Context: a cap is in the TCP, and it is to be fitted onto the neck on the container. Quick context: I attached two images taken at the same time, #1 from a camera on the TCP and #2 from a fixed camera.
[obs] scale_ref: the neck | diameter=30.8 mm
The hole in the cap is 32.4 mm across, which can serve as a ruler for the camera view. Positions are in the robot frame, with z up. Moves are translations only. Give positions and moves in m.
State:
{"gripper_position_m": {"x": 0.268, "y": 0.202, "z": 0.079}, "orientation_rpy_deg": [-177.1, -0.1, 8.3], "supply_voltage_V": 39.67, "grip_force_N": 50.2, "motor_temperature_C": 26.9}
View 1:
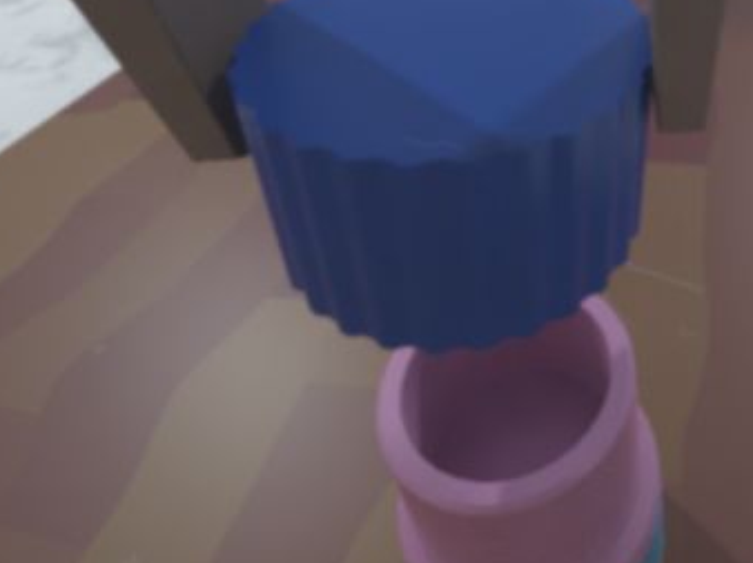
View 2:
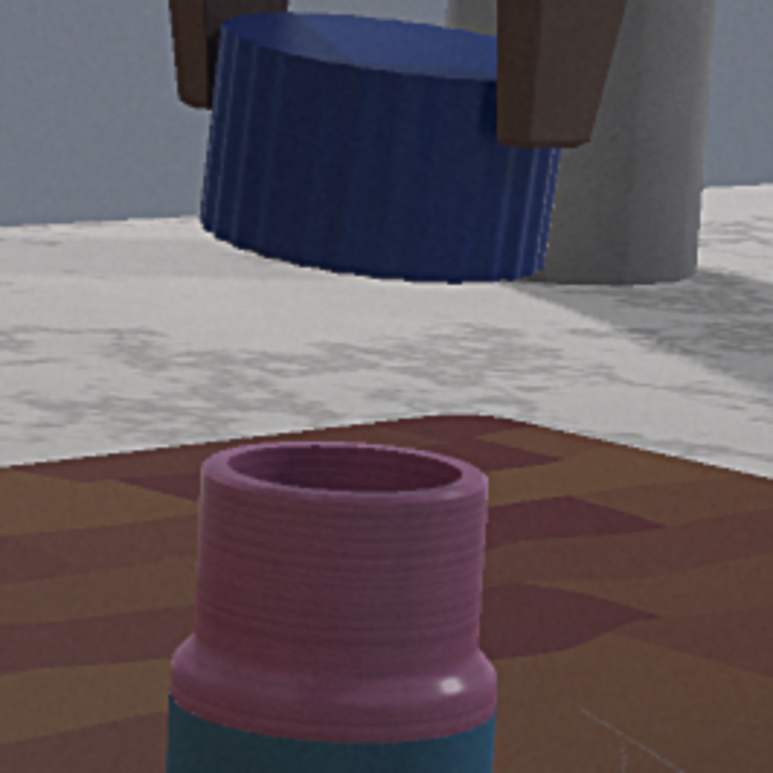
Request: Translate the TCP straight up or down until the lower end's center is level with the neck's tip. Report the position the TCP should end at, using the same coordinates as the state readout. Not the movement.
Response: {"x": 0.268, "y": 0.202, "z": 0.055}
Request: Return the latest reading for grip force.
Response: 50.2 N
